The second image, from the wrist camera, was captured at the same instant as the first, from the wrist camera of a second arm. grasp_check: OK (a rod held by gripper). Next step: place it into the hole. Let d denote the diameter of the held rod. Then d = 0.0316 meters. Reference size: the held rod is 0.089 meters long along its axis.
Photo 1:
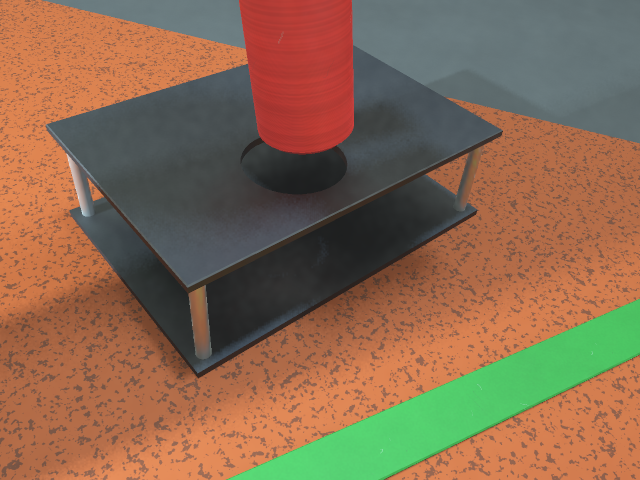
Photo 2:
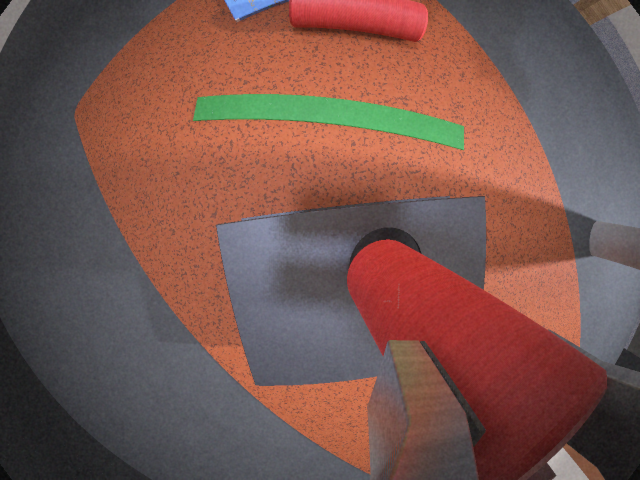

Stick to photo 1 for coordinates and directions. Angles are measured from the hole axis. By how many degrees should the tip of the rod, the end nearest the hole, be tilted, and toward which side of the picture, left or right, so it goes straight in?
7° to the left
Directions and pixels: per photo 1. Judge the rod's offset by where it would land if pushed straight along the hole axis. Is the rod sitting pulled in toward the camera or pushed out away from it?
Pushed out away from the camera, 4 mm.
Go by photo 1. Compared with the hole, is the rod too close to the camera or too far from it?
Too far
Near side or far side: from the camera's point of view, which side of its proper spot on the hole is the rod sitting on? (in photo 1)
Far side
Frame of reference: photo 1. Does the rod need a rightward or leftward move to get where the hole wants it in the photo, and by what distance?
Leftward, 3 mm
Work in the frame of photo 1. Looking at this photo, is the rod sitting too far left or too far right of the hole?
It's sitting too far right.
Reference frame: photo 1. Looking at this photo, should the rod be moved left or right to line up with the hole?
It should be moved left.
